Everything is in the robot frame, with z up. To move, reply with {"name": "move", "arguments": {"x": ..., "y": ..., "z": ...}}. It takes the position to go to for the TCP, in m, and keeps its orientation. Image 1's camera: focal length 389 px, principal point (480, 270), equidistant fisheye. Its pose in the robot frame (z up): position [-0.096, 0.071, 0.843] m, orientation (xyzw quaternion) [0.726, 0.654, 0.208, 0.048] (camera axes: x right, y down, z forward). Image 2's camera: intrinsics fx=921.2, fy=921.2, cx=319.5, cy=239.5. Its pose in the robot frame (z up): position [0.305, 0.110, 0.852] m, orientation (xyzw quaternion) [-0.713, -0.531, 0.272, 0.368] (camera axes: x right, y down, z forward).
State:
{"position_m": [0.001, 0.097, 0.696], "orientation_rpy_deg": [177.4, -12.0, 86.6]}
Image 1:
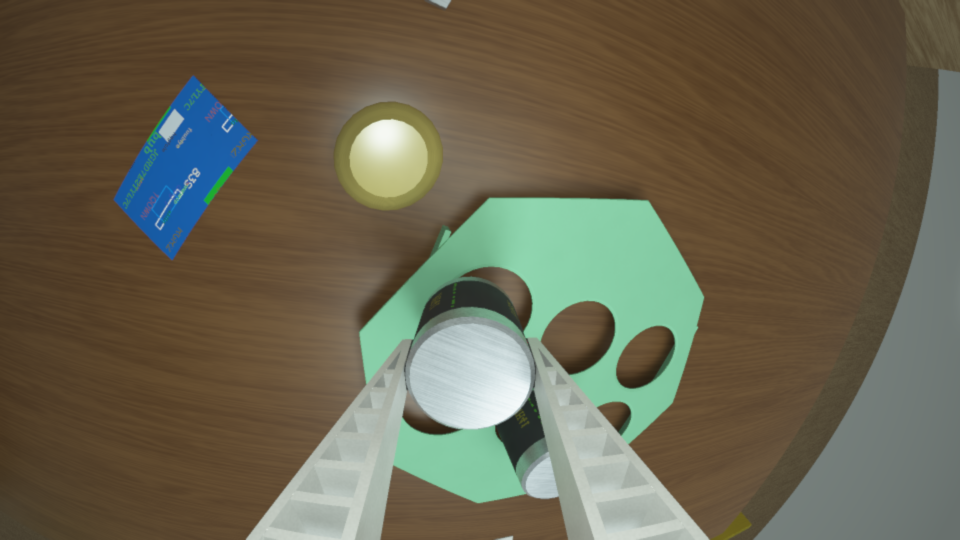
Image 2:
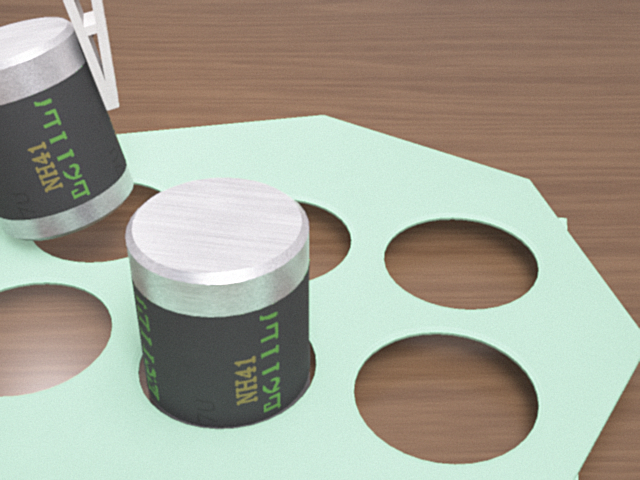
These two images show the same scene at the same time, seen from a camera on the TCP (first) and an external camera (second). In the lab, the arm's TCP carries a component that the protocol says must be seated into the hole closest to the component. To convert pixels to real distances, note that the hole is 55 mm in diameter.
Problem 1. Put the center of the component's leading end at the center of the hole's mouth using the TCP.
{"name": "move", "arguments": {"x": 0.002, "y": 0.109, "z": 0.689}}

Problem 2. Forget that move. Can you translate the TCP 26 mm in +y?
{"name": "move", "arguments": {"x": 0.001, "y": 0.123, "z": 0.696}}
